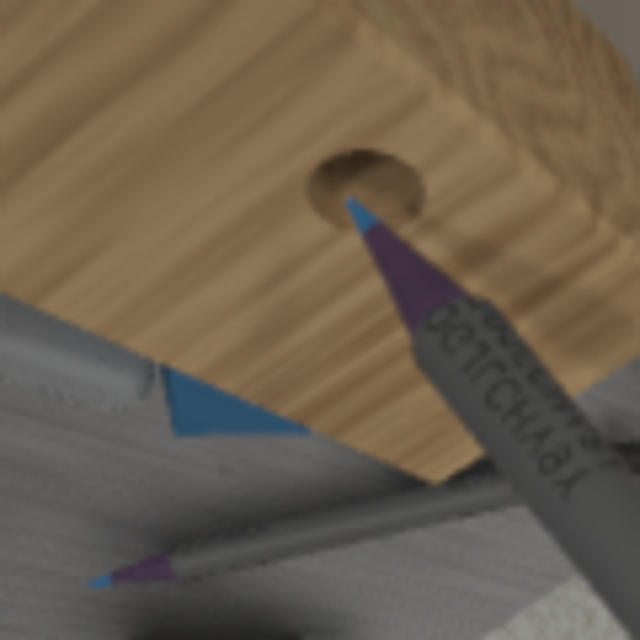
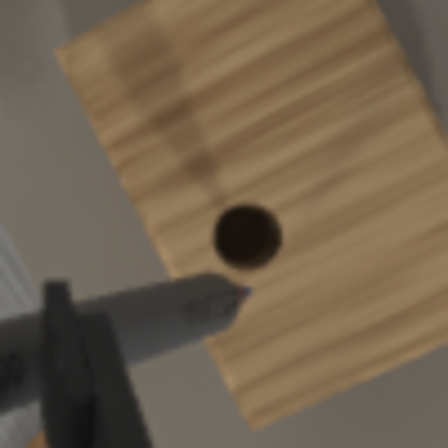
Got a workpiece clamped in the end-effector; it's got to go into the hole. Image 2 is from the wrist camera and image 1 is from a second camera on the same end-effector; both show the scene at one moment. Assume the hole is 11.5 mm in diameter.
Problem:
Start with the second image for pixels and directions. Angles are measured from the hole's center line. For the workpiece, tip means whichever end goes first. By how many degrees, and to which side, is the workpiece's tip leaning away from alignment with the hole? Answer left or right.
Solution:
19.3 degrees, right
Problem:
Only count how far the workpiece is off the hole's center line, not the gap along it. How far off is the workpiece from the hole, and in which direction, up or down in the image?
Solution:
8.4 mm down
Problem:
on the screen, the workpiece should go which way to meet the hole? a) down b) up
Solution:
b
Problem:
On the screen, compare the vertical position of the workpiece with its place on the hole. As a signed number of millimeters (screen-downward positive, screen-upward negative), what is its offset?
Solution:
+8.4 mm
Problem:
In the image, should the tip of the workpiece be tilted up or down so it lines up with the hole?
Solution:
down
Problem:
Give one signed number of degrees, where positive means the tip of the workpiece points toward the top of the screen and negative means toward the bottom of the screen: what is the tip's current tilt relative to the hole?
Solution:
2.3
